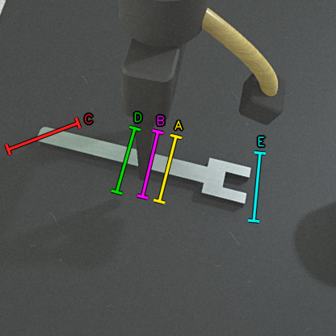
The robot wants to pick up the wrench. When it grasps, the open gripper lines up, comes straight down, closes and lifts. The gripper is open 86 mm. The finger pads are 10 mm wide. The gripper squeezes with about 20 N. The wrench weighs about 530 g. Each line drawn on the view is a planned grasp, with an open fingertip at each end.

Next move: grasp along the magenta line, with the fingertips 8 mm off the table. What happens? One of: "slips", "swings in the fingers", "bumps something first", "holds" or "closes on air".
holds
